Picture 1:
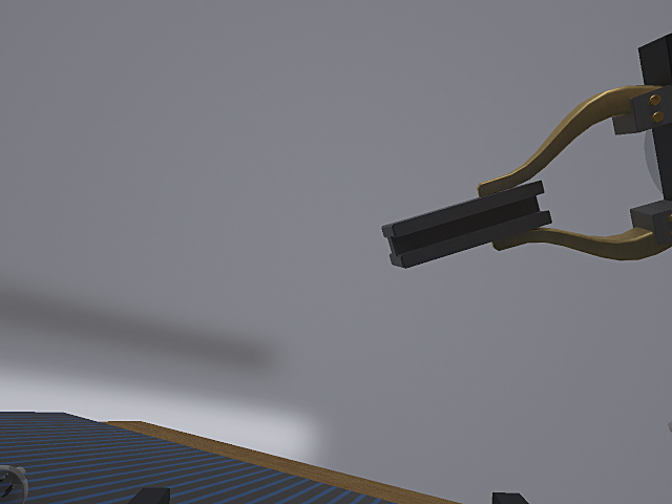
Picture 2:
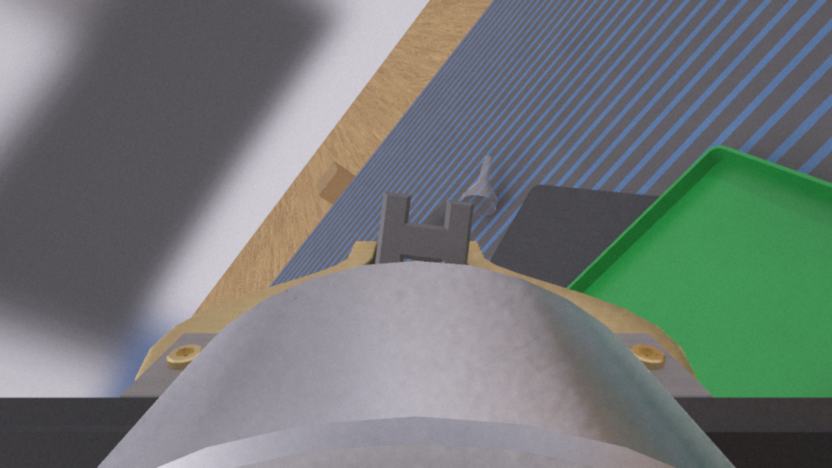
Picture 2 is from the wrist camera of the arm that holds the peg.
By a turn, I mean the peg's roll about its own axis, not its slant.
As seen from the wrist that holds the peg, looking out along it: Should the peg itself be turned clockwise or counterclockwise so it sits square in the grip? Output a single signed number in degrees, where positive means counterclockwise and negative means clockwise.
6.8
